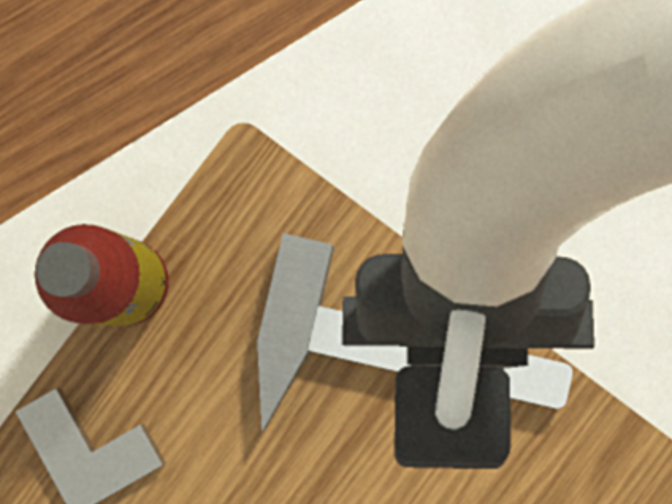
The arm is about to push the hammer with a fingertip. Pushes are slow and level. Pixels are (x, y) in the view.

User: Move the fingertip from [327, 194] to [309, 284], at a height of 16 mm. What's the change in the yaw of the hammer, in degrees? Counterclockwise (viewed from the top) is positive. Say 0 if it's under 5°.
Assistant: 0
